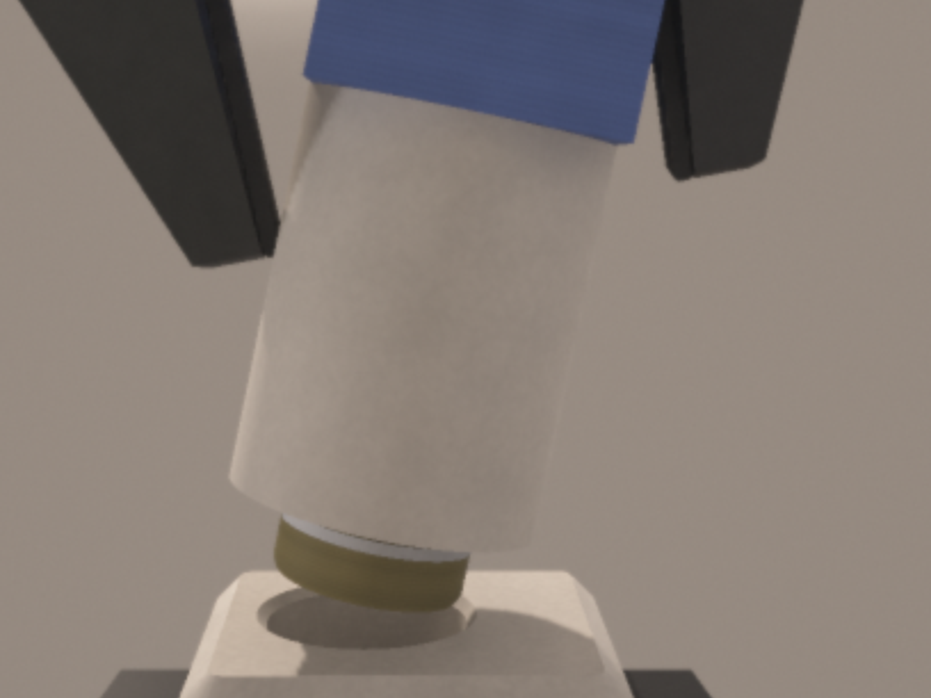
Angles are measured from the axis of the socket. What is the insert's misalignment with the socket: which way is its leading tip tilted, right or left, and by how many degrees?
Left, 12 degrees

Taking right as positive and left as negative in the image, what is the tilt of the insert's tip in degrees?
-12°

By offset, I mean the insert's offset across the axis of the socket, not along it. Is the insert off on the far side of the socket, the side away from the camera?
No

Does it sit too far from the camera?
No.

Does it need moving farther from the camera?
Yes.
